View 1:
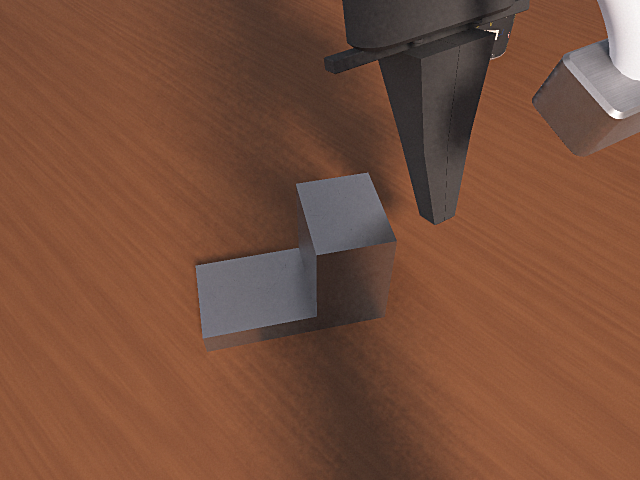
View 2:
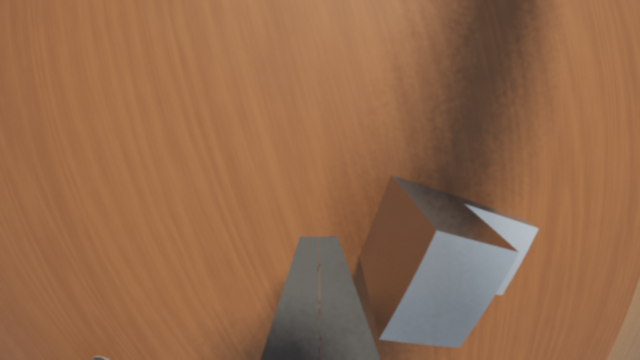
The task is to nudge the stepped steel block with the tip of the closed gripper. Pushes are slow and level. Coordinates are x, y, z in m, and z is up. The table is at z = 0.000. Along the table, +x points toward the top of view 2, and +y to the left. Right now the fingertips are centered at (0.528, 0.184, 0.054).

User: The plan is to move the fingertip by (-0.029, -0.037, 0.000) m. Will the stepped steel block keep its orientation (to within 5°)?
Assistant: No.

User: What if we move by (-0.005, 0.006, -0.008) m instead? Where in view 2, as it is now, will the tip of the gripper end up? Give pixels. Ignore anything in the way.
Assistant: (305, 247)

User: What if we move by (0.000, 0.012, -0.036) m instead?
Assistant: (295, 211)

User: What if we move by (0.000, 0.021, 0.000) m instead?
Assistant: (265, 245)
